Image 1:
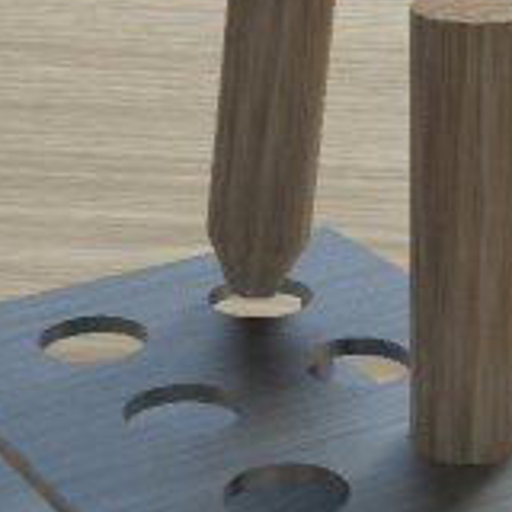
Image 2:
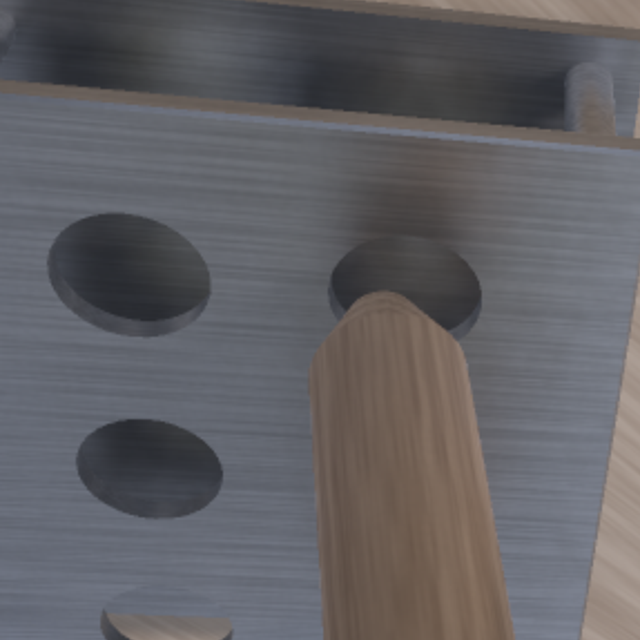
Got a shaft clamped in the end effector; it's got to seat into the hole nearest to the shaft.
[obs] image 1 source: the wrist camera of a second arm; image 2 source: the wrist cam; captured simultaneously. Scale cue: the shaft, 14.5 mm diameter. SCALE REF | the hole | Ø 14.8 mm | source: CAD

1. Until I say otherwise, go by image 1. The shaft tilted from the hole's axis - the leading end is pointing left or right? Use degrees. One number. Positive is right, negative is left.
-7.0

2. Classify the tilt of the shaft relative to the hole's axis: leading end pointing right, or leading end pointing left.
left

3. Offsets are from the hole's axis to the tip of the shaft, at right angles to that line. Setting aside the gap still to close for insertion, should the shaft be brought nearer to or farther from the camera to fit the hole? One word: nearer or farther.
farther

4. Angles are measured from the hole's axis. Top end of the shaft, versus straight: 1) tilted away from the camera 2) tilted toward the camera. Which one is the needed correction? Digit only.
2

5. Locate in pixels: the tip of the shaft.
(252, 292)

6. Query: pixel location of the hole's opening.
(260, 296)

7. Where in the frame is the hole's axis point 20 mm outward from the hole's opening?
(257, 162)

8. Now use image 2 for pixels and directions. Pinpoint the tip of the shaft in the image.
(381, 317)

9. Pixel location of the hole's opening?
(405, 297)

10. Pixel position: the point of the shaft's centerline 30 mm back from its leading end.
(408, 541)

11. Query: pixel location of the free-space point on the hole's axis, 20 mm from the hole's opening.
(390, 437)

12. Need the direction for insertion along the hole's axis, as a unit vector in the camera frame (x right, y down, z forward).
[-0.08, -0.65, 0.76]

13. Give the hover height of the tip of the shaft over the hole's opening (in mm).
1.6 mm

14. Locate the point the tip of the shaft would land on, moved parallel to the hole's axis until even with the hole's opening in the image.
(383, 307)

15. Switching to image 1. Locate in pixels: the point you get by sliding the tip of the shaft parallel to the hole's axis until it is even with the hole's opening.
(252, 303)
